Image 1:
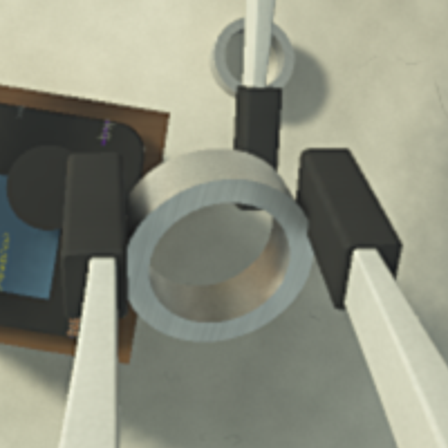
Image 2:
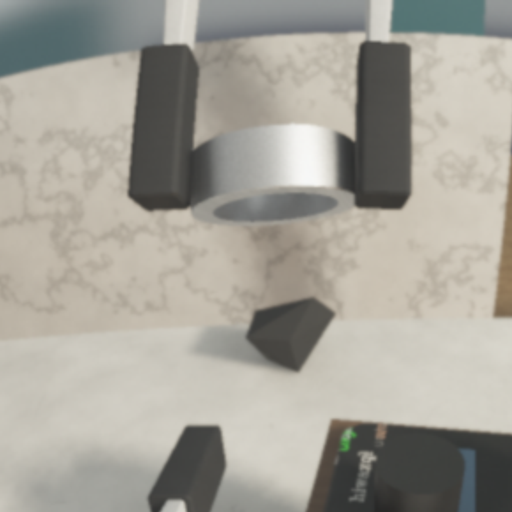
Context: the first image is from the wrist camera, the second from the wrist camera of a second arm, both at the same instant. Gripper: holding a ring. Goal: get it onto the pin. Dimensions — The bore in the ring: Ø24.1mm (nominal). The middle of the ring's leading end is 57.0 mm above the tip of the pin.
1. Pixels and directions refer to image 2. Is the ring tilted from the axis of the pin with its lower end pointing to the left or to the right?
Right

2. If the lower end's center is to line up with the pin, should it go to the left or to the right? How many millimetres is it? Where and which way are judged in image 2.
29.6 mm right

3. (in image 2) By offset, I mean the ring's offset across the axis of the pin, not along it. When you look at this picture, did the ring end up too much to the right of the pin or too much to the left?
left

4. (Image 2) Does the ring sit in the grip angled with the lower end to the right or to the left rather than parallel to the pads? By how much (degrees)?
5.5 deg right

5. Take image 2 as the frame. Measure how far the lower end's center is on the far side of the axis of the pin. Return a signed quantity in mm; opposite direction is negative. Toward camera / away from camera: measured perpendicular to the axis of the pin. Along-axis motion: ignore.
+9.0

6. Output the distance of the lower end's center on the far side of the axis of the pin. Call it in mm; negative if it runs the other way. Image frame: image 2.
+9.0

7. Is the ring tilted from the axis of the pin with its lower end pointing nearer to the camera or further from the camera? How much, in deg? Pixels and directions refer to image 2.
30.6 deg nearer

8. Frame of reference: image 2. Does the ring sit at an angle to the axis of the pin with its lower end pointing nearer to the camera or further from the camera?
Nearer

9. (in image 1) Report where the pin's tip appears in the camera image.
[48, 187]

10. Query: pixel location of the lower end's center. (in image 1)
[206, 230]

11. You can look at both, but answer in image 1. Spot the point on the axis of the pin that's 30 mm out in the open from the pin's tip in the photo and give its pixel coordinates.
[44, 182]

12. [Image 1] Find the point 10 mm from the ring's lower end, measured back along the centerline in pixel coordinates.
[219, 261]

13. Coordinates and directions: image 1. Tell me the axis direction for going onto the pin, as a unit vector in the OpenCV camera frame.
[-0.02, 0.07, 1.00]

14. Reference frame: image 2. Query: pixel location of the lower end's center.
[275, 208]

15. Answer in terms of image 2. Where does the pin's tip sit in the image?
[420, 462]

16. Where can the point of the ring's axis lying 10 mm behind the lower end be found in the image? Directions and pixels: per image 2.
[272, 159]

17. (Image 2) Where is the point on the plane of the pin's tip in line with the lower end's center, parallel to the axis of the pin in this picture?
[294, 437]

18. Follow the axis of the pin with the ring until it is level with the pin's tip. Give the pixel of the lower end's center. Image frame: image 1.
[168, 226]

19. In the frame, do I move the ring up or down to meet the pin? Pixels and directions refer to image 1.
up
